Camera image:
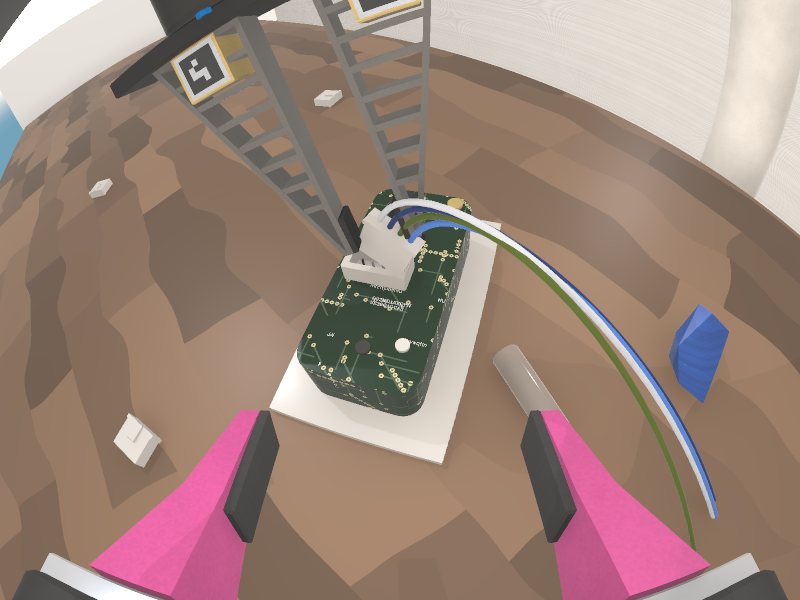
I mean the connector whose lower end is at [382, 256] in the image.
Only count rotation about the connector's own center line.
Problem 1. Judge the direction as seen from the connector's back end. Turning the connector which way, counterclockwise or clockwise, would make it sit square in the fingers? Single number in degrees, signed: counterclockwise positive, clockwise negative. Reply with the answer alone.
35
